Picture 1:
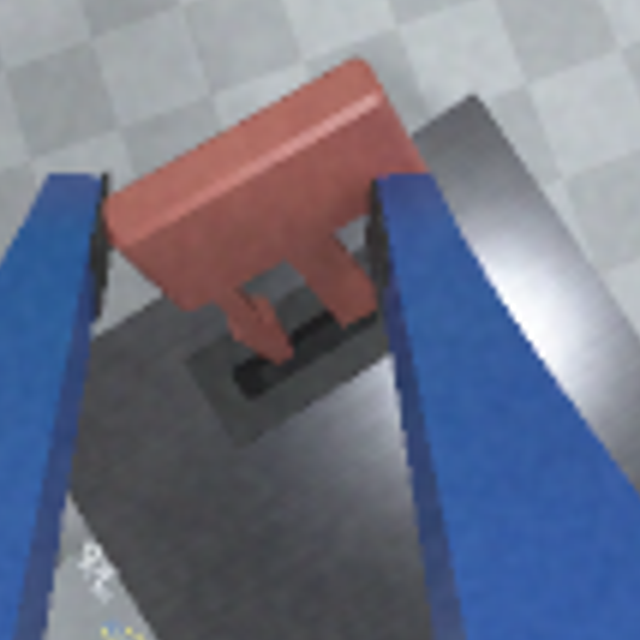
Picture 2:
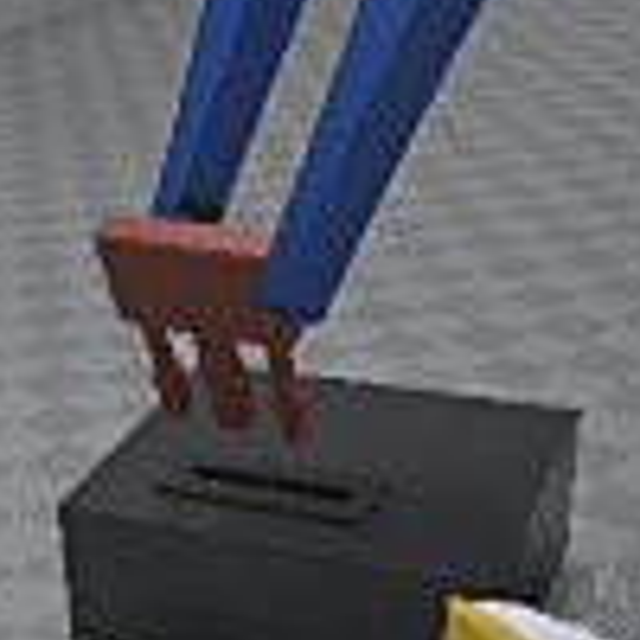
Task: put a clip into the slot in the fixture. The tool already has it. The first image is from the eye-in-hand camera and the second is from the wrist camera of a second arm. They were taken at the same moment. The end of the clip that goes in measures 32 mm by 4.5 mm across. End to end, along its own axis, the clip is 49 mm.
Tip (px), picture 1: (358, 304)
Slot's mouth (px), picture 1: (329, 329)
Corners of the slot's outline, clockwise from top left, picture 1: (228, 371), (412, 254), (432, 285), (248, 403)
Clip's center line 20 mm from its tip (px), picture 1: (314, 250)
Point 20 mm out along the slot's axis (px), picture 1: (313, 327)
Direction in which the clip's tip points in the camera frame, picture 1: [0.35, 0.53, 0.77]
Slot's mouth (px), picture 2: (269, 483)
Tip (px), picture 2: (238, 423)
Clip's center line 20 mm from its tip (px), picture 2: (218, 352)
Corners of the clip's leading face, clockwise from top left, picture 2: (178, 402), (310, 428), (301, 445), (169, 418)
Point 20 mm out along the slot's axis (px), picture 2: (267, 392)
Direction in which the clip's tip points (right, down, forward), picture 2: [0.28, 0.61, 0.74]
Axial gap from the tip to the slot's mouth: 12.3 mm
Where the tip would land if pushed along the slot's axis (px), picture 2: (239, 477)
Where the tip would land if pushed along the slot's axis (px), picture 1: (365, 307)

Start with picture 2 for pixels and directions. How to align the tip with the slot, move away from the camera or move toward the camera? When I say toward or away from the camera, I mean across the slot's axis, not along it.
Toward

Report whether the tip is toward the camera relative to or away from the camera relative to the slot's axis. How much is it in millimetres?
Away, 2.5 mm

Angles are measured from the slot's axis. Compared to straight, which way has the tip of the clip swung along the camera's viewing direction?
Away from the camera

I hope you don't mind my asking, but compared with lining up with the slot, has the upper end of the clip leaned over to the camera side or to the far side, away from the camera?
Camera side

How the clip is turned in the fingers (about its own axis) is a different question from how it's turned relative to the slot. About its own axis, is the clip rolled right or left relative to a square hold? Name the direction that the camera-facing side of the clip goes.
Right

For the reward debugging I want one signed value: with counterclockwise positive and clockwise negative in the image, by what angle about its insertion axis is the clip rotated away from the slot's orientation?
-4°
